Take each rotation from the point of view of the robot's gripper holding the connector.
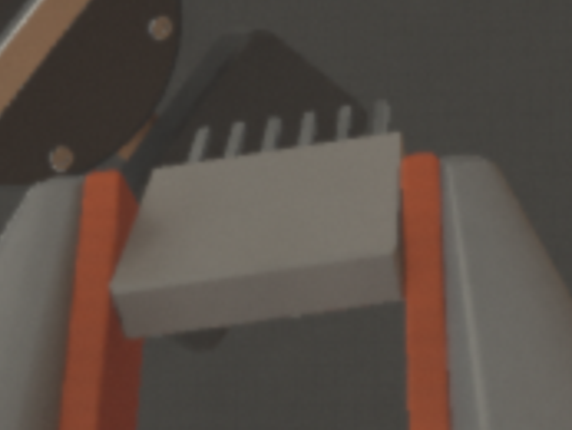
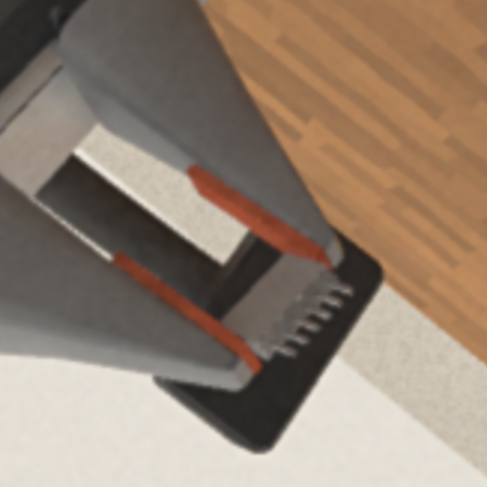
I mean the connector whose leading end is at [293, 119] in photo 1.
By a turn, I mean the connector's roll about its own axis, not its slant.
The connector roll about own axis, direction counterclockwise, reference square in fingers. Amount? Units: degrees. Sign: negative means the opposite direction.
6.1

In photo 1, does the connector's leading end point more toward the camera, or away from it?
Away

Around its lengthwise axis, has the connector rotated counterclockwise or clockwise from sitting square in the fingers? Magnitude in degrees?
6.1° counterclockwise
